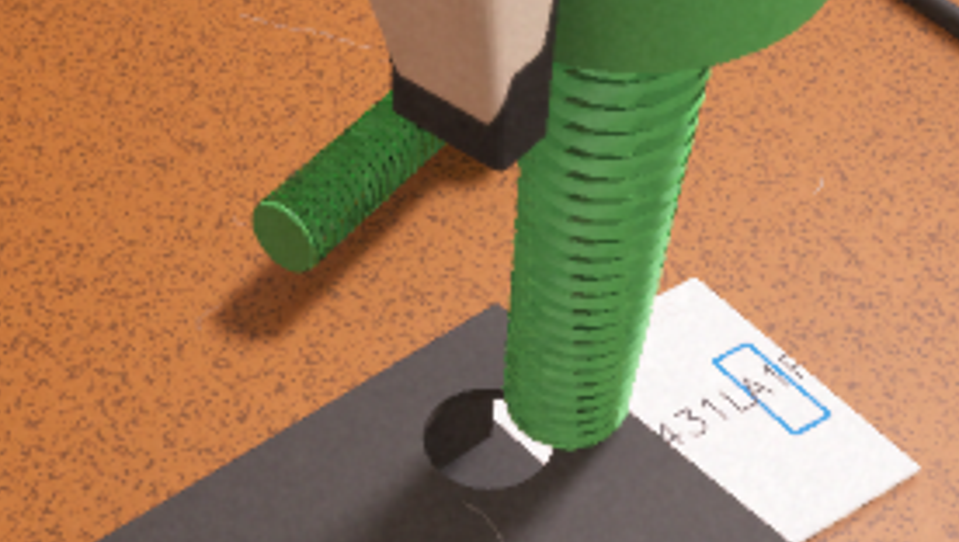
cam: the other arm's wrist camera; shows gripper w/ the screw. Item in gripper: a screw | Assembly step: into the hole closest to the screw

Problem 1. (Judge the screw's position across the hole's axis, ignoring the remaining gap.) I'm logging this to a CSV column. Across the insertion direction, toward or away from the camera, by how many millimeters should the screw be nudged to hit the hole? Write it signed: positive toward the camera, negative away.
8.3
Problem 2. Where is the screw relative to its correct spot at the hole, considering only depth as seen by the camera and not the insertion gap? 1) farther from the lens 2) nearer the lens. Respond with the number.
1
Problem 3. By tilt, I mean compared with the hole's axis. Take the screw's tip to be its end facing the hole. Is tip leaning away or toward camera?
away
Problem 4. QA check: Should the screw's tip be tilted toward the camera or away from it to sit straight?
The tip should be tilted 7° toward the camera.
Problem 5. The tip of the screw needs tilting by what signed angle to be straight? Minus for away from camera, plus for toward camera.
+7°
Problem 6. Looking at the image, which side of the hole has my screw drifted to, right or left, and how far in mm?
Right, 11.3 mm
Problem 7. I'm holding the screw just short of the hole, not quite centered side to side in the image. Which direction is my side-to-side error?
Rightward.
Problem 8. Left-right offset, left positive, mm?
-11.3 mm
